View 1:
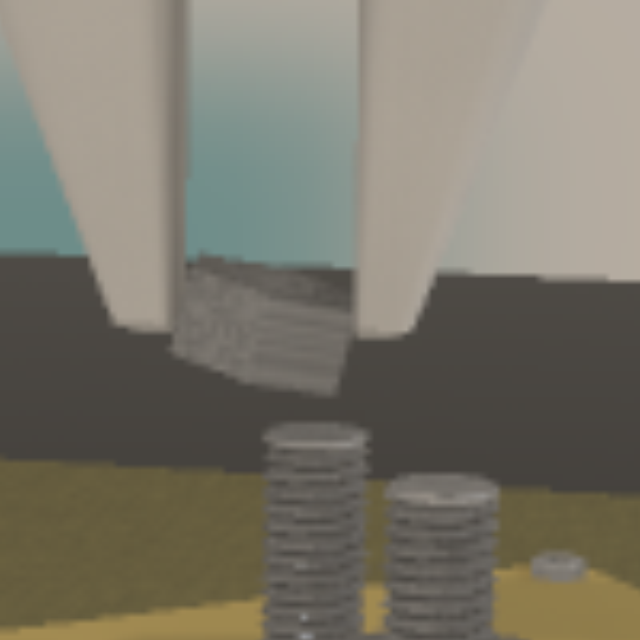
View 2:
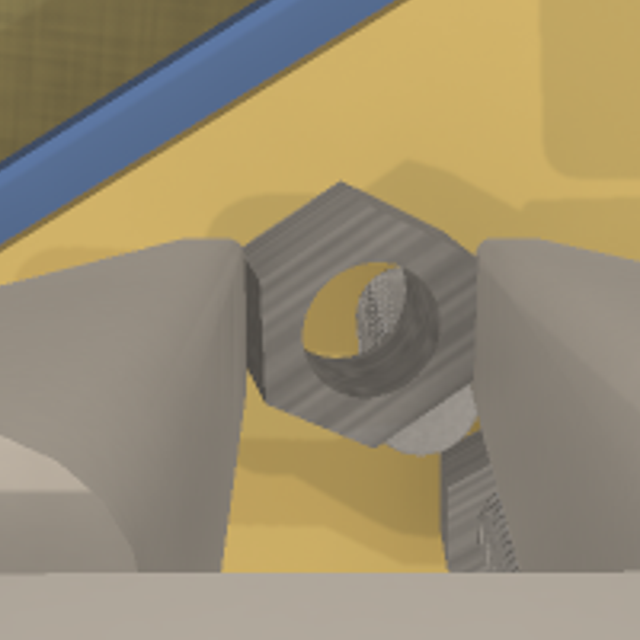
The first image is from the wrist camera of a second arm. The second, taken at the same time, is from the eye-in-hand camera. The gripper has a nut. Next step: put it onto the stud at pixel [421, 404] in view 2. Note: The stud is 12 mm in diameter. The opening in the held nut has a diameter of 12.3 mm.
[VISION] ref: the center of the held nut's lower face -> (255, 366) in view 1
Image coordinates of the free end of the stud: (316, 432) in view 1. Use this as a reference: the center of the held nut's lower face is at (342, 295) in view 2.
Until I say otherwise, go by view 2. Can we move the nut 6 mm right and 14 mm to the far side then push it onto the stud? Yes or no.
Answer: No. Tilt the nut's rear end 14° left, pivoting on its leading end. Then make that move, and push it straight on.
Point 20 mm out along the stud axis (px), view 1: (319, 252)
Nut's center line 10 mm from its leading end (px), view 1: (276, 283)
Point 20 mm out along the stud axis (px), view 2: (439, 498)
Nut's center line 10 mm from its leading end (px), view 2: (371, 330)
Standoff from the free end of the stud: 5 mm
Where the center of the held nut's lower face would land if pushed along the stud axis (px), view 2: (341, 280)
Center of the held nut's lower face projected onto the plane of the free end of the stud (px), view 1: (254, 406)
